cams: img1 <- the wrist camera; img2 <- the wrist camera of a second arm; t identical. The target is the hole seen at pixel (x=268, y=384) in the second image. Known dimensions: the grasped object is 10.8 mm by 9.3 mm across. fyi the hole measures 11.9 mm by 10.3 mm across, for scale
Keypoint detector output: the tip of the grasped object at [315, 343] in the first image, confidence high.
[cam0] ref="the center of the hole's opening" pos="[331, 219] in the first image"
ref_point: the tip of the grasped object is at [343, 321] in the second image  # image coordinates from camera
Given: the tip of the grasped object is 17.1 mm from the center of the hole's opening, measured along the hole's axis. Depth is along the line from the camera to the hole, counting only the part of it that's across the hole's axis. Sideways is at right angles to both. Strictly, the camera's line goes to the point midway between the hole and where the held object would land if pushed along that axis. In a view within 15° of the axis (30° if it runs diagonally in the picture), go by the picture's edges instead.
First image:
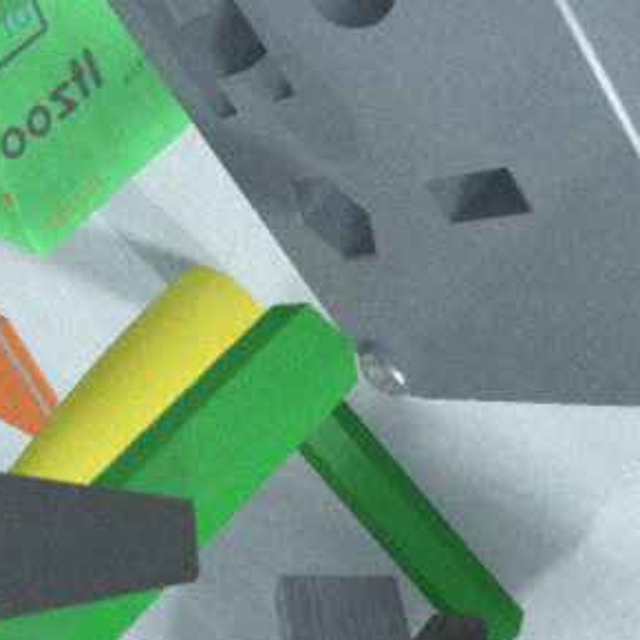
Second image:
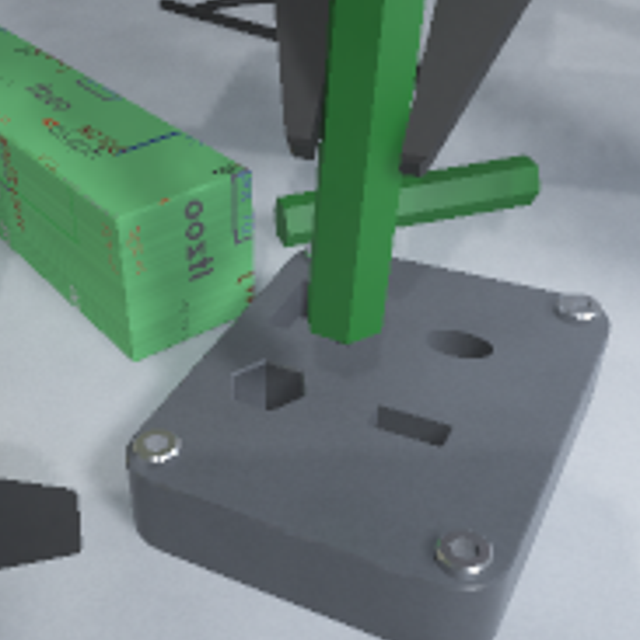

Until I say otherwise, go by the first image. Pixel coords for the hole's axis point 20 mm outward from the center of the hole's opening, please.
[210, 344]

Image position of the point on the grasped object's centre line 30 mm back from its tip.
[91, 572]

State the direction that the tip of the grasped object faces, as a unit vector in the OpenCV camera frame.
[0.63, -0.65, 0.44]

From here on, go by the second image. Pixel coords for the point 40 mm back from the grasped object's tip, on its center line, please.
[374, 13]

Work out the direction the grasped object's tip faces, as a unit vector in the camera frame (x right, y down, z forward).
[0.04, 0.78, 0.63]

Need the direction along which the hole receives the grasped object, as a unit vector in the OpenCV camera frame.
[0.09, 0.76, 0.64]

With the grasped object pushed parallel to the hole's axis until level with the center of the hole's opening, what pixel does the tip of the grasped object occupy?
[338, 417]

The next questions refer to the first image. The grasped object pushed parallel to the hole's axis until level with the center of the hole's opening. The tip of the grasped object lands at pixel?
[421, 228]

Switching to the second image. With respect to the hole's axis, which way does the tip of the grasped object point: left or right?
Left

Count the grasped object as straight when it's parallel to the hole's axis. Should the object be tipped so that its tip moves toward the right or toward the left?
Its tip should move toward the right.

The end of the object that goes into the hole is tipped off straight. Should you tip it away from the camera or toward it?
away

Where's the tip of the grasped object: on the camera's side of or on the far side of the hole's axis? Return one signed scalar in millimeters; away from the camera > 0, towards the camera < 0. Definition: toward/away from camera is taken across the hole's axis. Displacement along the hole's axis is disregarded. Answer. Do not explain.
-7

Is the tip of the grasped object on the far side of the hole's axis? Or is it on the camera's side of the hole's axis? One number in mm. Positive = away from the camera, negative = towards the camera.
-7

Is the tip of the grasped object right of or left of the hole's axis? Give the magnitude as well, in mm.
Right, 10 mm
